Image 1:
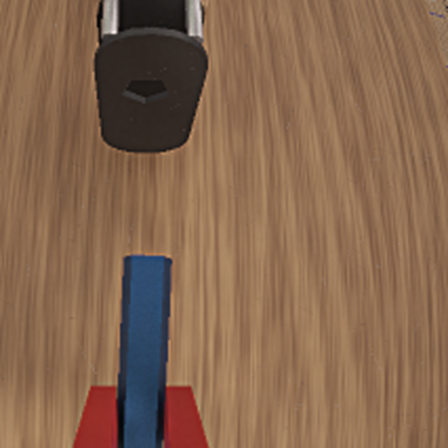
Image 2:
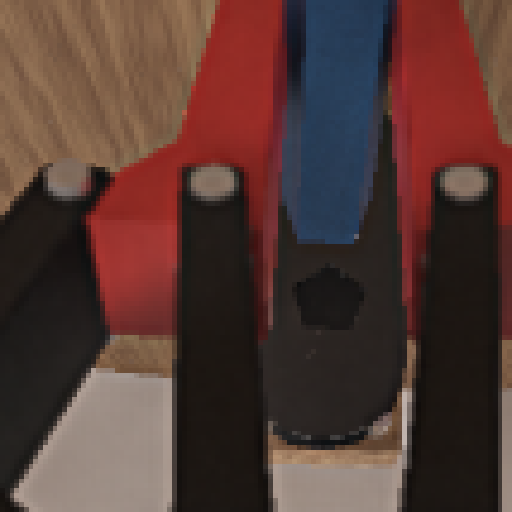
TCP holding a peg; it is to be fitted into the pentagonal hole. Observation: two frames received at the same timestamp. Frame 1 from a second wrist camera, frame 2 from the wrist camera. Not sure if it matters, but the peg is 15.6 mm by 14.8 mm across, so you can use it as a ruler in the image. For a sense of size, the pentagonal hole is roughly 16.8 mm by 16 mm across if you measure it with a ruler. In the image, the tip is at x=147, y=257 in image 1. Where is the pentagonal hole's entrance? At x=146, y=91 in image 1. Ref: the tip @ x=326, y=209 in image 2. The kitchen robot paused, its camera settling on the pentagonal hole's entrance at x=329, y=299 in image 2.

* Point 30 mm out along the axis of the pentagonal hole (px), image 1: x=145, y=169
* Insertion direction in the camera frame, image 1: [0.01, -0.99, 0.17]
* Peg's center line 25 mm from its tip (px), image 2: x=332, y=141
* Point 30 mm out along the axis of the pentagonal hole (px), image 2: x=329, y=261
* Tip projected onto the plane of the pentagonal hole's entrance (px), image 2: x=325, y=296
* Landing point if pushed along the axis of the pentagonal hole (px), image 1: x=148, y=92

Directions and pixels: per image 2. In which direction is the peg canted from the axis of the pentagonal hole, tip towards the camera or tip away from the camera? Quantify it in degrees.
Towards, 6 degrees

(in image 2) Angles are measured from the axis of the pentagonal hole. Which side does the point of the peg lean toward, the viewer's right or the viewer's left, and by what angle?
The viewer's left, 2°

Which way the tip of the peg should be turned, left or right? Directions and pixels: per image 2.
It should be turned to the right.

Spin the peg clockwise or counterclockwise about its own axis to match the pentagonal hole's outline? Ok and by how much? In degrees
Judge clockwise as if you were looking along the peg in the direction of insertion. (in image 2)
Clockwise, 2 degrees
